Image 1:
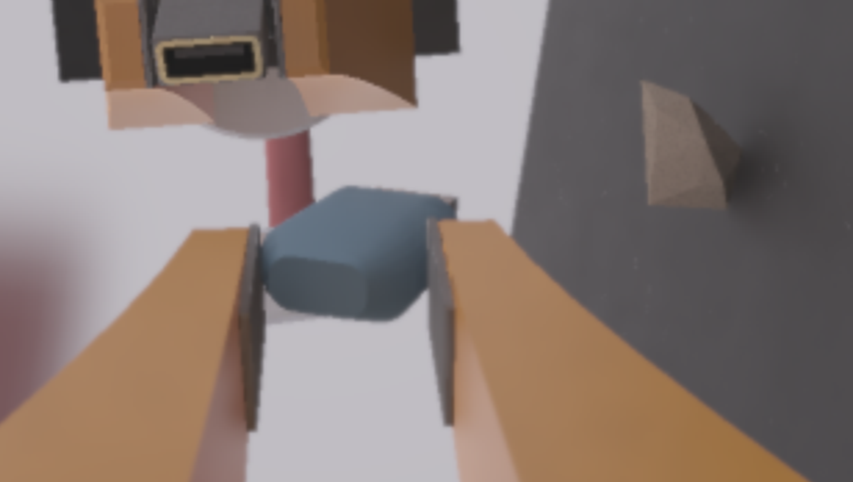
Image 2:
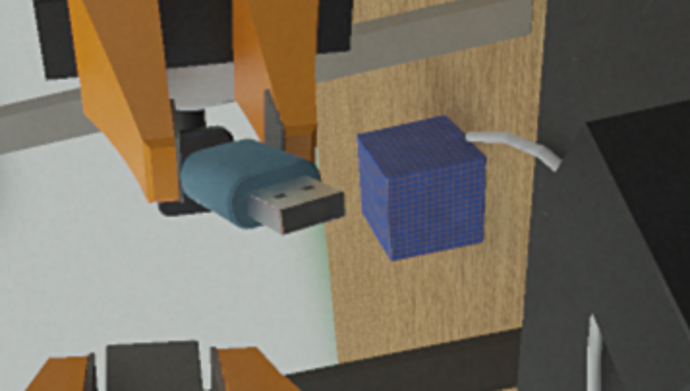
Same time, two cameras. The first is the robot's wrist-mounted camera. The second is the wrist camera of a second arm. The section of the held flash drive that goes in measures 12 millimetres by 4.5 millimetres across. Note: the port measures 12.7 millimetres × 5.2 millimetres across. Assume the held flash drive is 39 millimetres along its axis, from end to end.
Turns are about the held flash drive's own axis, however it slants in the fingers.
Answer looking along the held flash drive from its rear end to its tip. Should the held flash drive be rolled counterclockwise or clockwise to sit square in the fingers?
counterclockwise
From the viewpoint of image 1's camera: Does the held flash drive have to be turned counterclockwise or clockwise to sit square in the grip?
counterclockwise
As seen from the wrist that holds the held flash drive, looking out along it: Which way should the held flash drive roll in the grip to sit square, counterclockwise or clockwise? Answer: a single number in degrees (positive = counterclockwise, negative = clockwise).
4.5
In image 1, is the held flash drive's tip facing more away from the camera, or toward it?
away
